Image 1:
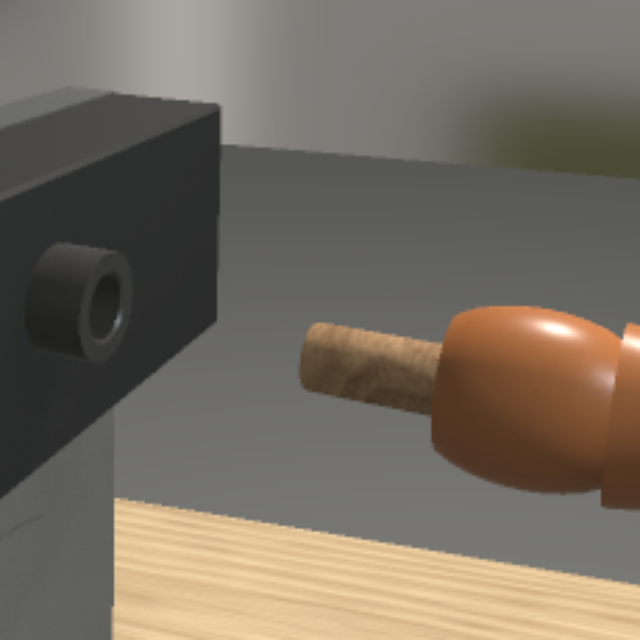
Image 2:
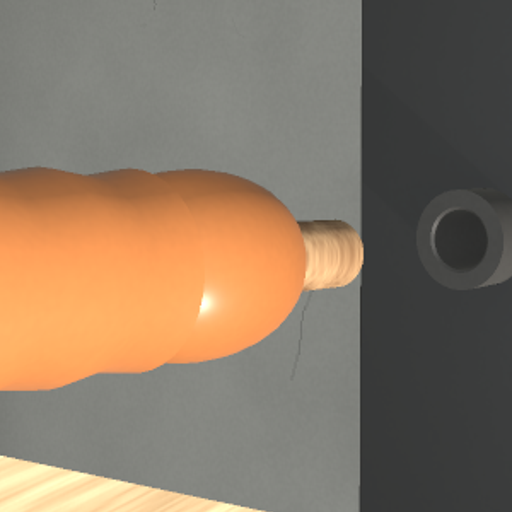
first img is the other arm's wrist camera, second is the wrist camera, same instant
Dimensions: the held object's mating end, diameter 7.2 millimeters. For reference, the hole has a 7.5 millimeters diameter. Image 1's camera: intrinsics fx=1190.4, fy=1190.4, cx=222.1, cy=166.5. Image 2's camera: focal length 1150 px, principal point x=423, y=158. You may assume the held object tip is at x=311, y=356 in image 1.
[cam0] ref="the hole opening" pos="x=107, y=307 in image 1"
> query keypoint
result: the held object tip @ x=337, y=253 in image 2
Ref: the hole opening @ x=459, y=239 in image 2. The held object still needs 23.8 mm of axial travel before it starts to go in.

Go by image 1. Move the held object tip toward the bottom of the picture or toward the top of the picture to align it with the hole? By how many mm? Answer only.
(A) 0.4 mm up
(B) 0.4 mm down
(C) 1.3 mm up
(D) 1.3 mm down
C

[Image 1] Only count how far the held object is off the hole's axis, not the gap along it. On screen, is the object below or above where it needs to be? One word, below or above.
below

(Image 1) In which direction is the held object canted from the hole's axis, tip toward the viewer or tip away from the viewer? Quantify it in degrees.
1° away

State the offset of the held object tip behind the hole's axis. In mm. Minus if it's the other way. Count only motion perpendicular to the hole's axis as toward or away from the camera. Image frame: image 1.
0.6

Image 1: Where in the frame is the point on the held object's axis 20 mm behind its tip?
x=505, y=393

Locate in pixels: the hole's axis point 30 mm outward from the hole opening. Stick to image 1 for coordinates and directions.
x=370, y=353

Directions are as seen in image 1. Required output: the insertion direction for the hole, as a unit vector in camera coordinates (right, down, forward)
[-0.92, -0.11, 0.37]

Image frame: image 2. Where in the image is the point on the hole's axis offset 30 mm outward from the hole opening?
x=313, y=258

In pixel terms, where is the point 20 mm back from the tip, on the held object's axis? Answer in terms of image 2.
x=210, y=263

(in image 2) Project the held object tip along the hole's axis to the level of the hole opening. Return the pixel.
x=448, y=239

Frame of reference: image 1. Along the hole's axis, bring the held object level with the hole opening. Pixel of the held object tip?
x=107, y=319

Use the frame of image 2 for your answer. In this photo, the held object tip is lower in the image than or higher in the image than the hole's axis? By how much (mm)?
0.2 mm higher

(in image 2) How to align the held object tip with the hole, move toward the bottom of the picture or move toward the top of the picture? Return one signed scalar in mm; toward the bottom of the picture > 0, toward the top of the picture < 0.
0.2
